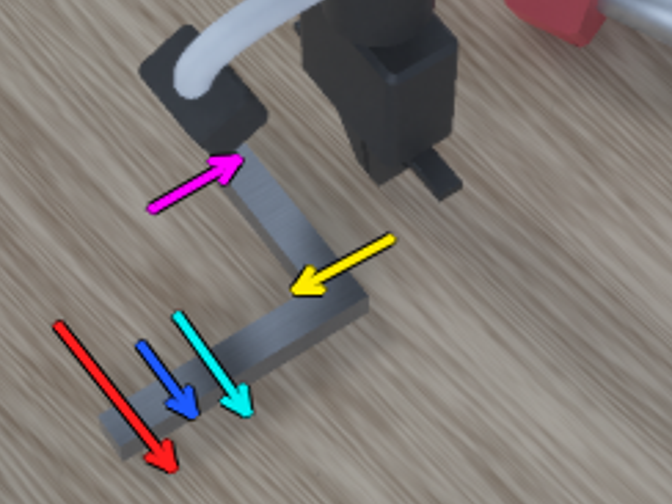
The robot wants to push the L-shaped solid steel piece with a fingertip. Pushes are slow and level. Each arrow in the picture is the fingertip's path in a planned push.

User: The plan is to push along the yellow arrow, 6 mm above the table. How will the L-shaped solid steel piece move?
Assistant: It slides along with almost no turn.
